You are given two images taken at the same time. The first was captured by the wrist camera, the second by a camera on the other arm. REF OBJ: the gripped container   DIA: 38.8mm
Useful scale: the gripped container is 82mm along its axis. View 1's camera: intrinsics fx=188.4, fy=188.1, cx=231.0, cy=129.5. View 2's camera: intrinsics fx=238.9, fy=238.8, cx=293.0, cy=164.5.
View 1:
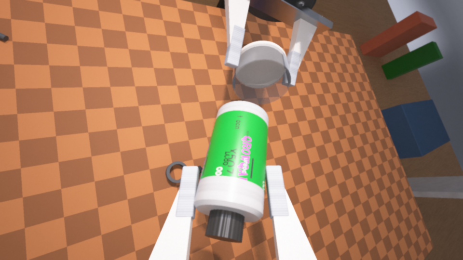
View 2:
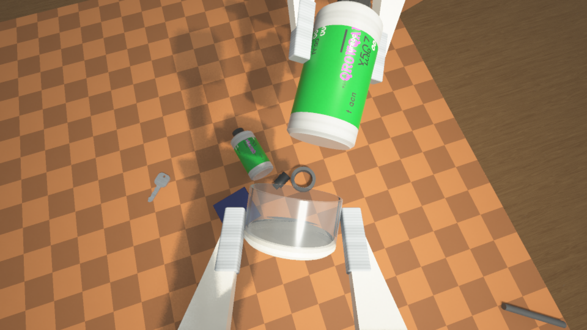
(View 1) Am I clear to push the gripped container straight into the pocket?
No. Swing the gripped container's tail end 7° to the right, pivoting on its leading end. Move the gripped container 15.1 mm to the right and 6.9 mm toward the viewer. Then push it straight in.
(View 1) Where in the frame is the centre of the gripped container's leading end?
(242, 117)
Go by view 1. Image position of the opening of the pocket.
(261, 84)
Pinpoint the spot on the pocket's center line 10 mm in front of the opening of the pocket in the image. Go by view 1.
(261, 93)
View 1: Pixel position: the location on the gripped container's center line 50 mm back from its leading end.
(232, 179)
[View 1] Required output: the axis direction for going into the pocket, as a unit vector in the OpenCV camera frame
[0.04, -0.81, 0.58]
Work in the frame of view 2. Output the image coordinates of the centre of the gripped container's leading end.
(319, 141)
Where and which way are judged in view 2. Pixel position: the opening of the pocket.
(296, 191)
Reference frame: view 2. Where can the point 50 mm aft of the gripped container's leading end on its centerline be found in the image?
(340, 57)
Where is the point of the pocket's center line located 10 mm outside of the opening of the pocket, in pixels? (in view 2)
(299, 171)
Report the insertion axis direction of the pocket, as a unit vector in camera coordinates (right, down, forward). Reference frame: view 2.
[-0.14, 0.99, 0.02]
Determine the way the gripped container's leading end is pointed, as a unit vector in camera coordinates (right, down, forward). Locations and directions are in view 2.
[-0.25, 0.97, -0.03]
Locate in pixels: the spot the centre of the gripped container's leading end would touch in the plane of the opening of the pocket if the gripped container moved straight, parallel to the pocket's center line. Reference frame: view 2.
(311, 190)
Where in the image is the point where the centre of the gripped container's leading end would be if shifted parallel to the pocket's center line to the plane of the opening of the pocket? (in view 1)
(243, 92)
